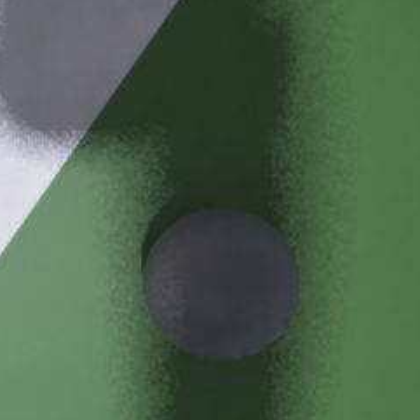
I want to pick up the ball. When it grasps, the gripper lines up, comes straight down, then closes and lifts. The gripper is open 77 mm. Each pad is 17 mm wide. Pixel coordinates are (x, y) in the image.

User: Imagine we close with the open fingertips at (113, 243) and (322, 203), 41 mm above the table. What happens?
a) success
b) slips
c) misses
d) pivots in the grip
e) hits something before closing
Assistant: b
